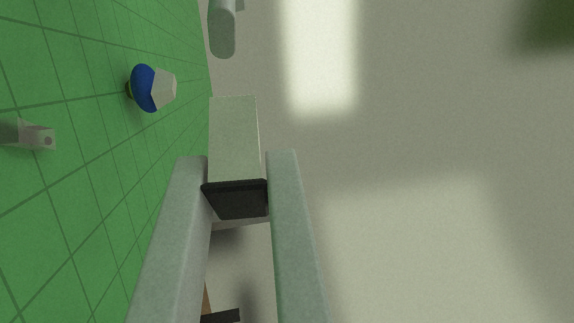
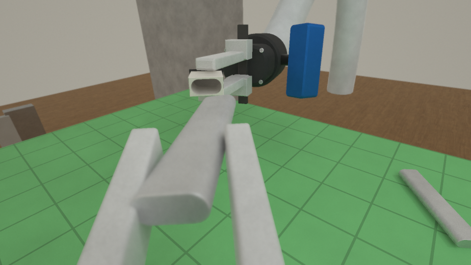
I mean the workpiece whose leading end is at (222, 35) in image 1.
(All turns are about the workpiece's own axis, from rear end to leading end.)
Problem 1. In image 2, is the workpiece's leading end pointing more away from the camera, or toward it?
away

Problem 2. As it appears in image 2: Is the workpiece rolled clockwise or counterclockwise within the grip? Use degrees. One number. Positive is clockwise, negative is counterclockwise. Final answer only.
-6.4
